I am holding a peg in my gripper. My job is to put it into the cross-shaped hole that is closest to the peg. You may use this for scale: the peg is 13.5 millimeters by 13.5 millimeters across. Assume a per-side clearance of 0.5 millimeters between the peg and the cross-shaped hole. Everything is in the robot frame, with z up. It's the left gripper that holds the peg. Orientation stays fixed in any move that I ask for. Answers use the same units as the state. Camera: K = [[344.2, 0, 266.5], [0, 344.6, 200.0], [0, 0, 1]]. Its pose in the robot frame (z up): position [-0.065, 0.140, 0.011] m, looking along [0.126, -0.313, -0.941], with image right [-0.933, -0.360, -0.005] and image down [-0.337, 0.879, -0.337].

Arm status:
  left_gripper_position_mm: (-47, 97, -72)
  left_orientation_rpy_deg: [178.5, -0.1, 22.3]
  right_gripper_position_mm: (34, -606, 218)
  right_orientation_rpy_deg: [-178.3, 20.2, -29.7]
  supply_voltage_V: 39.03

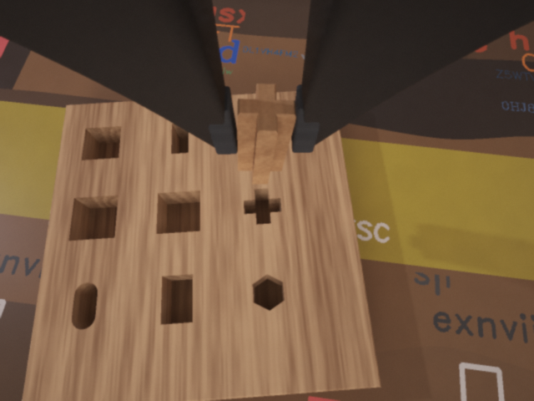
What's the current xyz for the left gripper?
(-47, 97, -72)
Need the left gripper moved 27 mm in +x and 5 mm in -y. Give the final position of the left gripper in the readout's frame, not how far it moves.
(-20, 92, -72)
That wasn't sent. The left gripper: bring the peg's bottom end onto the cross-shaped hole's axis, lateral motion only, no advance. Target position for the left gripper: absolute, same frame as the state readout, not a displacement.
(-49, 100, -72)
